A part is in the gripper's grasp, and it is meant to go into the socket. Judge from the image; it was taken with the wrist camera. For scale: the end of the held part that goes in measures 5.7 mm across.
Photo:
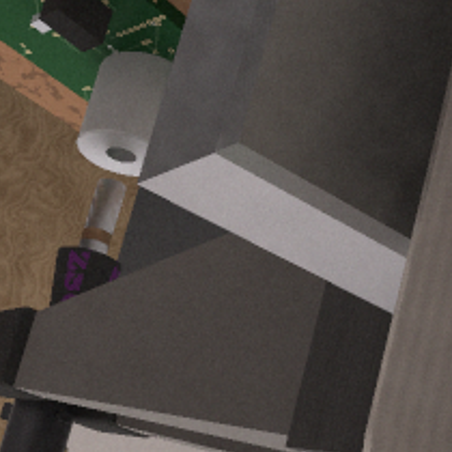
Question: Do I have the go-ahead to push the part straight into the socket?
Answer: Yes. It's lined up and straight, so slide it straight in.
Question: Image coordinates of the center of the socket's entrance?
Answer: [121, 155]
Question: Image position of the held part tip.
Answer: [112, 184]
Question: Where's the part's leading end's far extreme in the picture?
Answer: [110, 189]
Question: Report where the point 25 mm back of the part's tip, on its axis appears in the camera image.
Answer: [76, 303]
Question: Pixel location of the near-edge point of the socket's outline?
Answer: [123, 148]
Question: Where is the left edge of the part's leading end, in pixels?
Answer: [98, 180]
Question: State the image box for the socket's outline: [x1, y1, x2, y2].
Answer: [105, 147, 136, 162]
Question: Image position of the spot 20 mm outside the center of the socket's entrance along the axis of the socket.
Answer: [93, 248]
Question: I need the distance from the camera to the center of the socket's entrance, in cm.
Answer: 16.2 cm
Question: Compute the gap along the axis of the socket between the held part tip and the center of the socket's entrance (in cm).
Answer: 0.64
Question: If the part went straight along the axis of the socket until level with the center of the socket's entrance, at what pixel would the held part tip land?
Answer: [121, 155]
